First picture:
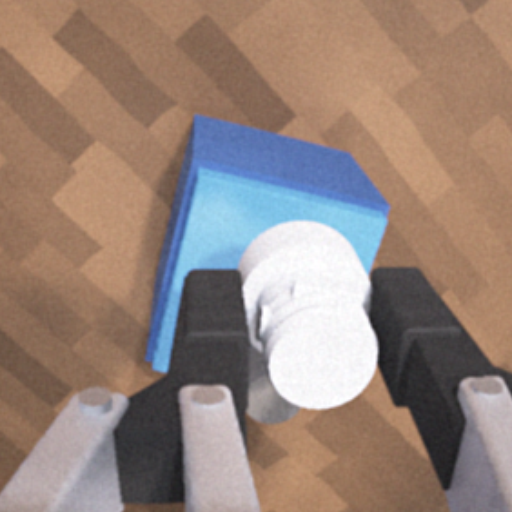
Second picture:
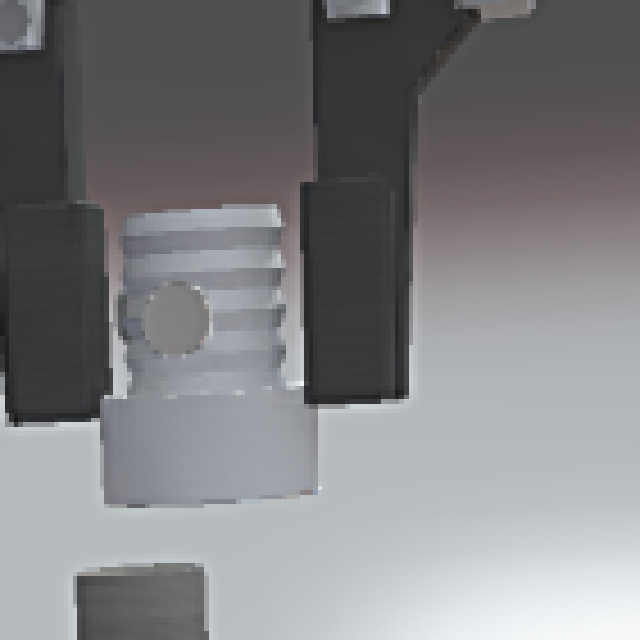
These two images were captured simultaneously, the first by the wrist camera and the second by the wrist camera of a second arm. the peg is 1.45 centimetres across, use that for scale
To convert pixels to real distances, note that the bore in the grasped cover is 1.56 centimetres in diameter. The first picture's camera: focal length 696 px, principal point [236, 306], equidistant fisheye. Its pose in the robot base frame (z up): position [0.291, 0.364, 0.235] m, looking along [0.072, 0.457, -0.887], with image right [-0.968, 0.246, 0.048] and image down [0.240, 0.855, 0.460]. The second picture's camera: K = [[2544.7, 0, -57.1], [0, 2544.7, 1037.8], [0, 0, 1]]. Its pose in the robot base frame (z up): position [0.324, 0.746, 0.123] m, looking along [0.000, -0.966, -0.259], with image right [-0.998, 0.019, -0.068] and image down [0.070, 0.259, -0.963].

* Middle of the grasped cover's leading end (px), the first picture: [298, 279]
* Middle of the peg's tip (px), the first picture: [273, 399]
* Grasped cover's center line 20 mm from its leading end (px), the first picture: [312, 325]
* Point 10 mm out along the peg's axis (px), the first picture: [277, 425]
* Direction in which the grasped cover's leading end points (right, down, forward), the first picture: [-0.05, -0.46, 0.89]
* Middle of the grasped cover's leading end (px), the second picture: [211, 497]
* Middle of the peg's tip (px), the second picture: [139, 570]
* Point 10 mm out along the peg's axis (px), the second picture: [135, 478]
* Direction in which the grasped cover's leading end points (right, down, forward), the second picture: [0.07, 0.96, 0.26]
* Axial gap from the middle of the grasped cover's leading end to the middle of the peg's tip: 5 mm
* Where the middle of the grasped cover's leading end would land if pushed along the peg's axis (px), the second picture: [212, 542]
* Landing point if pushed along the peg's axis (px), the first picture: [295, 269]
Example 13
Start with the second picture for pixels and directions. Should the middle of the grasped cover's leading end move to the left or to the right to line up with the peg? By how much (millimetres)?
9 mm left
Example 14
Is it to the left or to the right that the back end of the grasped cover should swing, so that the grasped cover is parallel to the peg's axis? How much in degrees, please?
0°
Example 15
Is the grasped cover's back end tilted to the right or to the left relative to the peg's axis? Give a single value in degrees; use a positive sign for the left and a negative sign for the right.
0
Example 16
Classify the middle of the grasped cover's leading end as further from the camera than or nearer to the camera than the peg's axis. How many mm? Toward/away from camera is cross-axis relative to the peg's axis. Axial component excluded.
33 mm further
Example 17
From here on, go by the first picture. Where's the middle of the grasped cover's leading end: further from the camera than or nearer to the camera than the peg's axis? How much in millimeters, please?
33 mm nearer
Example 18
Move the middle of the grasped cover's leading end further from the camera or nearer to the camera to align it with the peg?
Further
